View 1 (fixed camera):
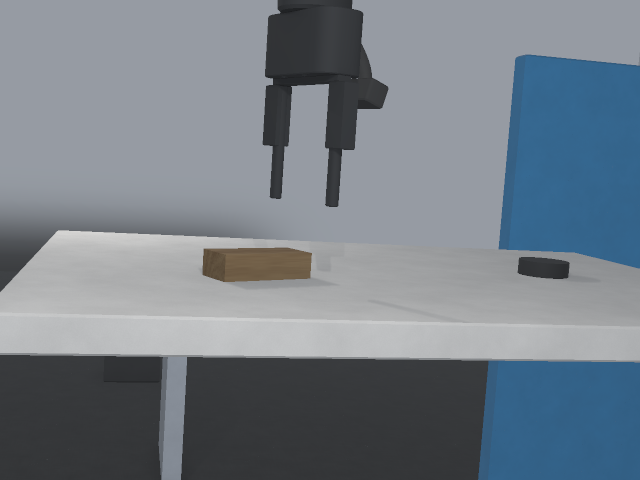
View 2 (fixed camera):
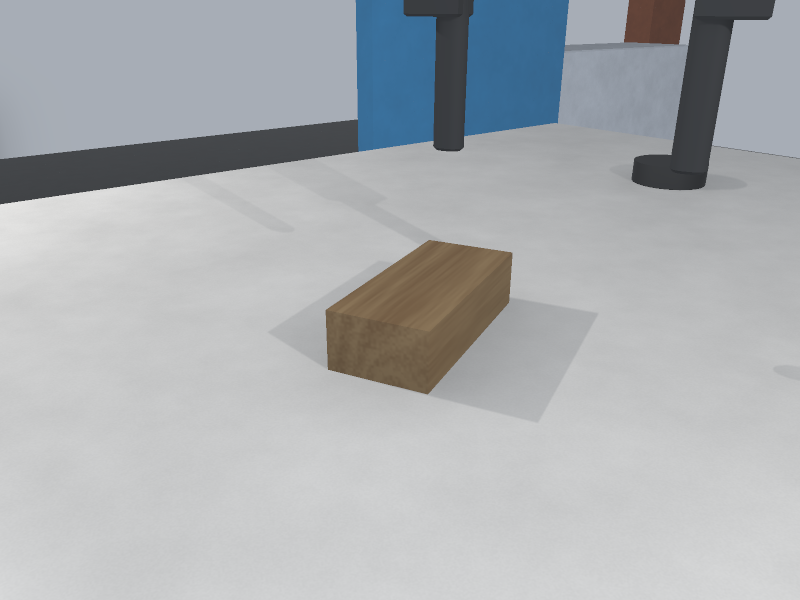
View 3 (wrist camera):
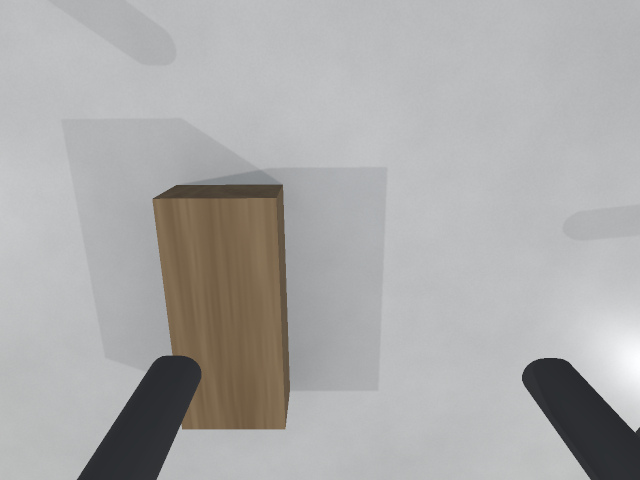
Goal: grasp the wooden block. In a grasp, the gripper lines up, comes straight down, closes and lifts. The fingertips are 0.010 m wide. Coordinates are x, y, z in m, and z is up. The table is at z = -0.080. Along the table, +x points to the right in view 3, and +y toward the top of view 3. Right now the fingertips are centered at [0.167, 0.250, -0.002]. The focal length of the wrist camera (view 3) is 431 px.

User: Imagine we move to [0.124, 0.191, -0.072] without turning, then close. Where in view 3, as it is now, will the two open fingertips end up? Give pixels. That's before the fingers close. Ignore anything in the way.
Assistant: [160, 390] and [339, 391]

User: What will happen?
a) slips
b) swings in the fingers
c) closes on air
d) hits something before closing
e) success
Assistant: e
